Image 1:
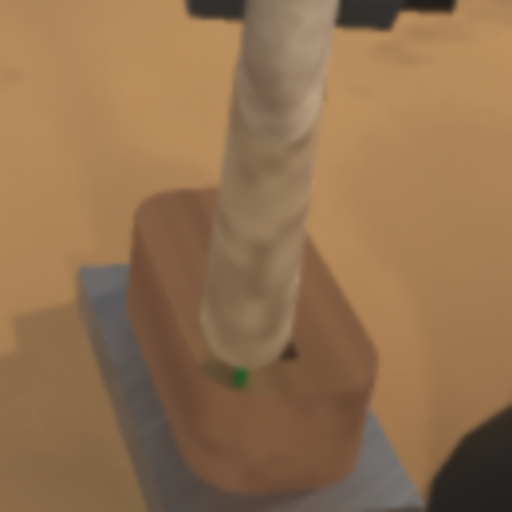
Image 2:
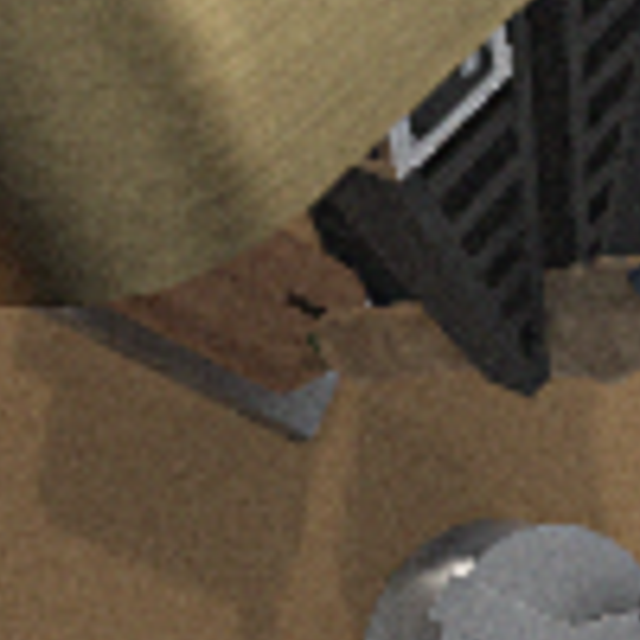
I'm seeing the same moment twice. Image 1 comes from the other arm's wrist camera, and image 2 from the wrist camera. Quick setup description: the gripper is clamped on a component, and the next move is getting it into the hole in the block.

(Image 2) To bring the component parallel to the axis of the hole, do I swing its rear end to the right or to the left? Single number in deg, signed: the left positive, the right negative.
11
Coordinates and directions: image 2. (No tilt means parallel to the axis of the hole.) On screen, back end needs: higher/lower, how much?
Higher, 10°
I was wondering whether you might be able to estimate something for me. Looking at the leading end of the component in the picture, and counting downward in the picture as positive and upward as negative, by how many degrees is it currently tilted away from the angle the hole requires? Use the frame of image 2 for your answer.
-10°
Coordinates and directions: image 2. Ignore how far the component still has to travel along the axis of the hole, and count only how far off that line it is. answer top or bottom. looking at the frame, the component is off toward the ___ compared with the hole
bottom
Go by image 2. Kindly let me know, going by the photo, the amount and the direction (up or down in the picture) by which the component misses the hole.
Down, 7 mm
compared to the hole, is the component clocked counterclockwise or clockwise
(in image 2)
clockwise
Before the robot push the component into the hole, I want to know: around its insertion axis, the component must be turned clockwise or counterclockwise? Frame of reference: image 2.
Counterclockwise
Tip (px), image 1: (240, 363)
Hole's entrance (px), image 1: (278, 337)
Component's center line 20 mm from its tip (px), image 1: (260, 221)
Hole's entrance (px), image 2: (305, 305)
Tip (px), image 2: (320, 350)
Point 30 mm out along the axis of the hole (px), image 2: (396, 240)
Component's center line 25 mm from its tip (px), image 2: (424, 339)
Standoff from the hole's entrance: 1 mm
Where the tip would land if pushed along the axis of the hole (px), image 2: (318, 351)
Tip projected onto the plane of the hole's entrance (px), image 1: (239, 370)
